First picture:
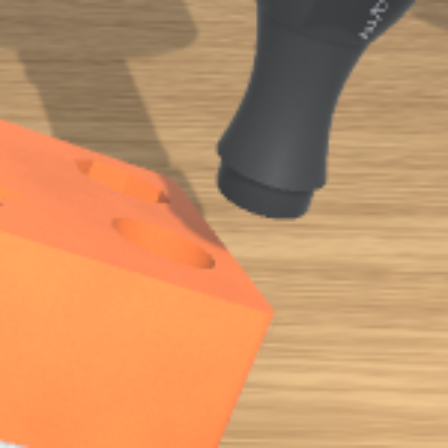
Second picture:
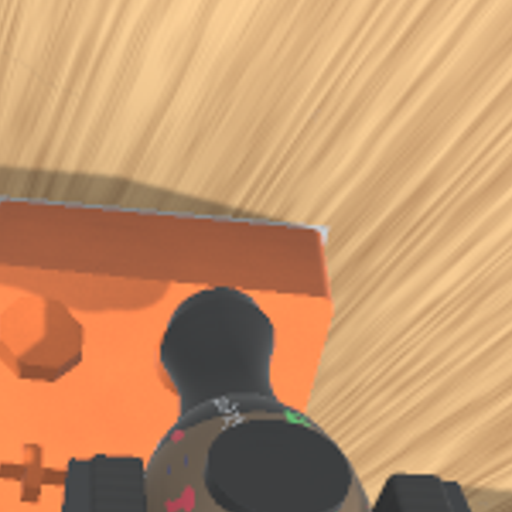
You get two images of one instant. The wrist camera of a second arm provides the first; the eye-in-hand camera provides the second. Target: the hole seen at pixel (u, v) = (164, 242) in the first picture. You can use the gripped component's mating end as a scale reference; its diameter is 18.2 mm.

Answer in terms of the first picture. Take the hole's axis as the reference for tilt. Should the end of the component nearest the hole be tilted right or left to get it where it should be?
left
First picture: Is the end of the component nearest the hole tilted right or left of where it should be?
right
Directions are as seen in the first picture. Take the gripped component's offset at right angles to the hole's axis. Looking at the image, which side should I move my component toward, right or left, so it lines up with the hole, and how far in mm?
Left, 13.7 mm
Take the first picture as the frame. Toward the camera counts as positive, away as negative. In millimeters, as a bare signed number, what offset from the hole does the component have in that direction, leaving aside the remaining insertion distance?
-5.1
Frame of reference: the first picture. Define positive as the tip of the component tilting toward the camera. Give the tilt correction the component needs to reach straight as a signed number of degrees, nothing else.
11
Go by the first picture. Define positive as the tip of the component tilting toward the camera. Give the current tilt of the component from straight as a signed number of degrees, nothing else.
-11
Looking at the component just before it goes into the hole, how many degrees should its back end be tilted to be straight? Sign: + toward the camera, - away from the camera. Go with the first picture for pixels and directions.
-11°
